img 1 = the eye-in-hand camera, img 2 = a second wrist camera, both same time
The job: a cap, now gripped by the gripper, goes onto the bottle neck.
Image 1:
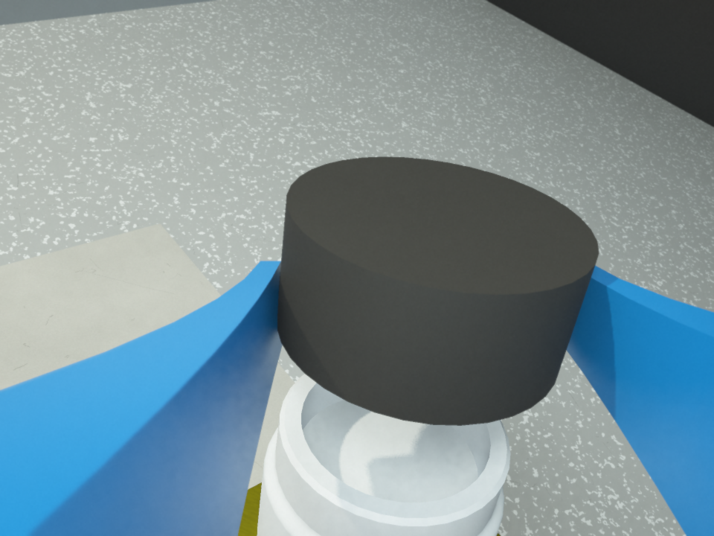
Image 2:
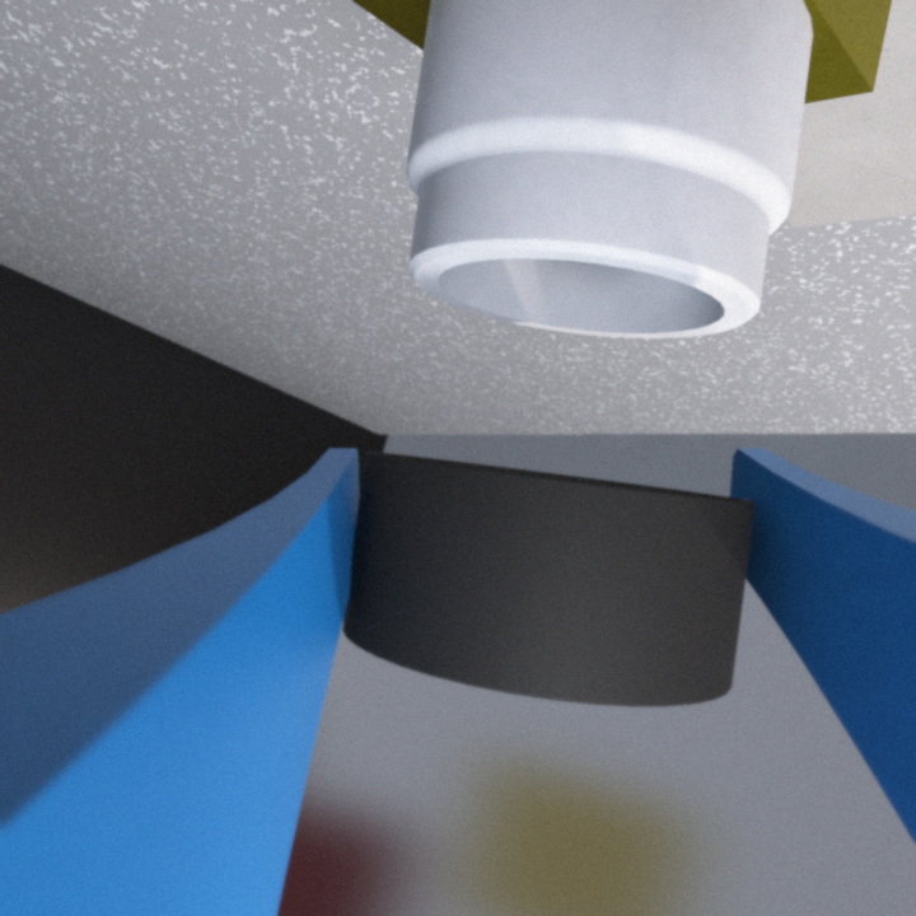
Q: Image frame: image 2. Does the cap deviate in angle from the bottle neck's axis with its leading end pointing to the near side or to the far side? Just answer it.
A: near side

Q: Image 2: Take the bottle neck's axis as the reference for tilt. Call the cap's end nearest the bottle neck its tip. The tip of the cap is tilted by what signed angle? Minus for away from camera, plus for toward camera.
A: +3°
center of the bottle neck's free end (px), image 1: [396, 423]
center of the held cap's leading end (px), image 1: [417, 328]
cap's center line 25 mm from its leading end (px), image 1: [440, 214]
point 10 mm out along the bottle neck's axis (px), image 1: [404, 389]
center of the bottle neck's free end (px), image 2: [578, 300]
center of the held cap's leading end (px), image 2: [555, 475]
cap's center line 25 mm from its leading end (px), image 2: [533, 645]
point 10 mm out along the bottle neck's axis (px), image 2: [569, 368]
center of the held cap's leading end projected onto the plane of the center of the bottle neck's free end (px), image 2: [579, 301]
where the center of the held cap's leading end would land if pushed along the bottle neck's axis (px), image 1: [395, 422]
